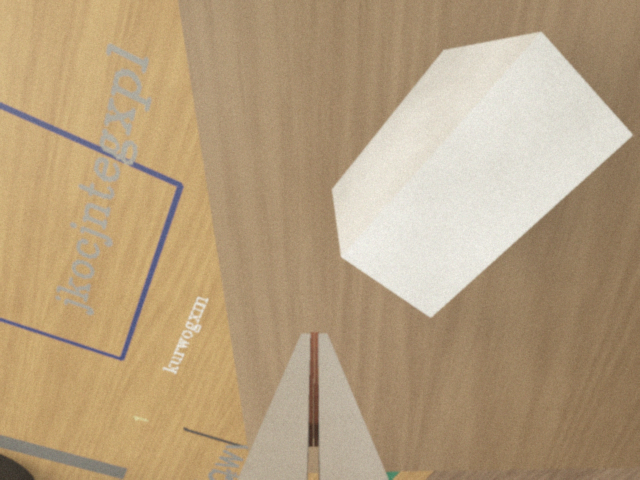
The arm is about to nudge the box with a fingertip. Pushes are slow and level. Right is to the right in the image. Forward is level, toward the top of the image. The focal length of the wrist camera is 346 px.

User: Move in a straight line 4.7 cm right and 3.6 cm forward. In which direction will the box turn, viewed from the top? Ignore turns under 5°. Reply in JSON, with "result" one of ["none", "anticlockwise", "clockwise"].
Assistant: {"result": "anticlockwise"}
